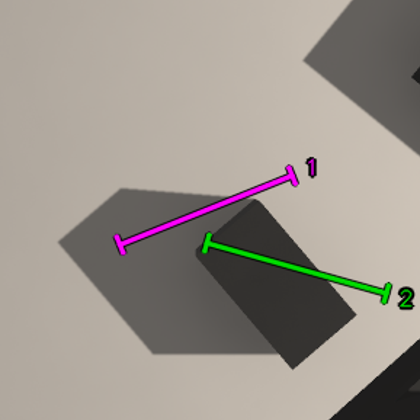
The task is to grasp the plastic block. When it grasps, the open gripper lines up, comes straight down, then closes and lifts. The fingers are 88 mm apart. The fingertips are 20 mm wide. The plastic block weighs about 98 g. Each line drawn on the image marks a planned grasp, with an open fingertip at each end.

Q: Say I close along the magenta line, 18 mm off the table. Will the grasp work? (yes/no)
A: no
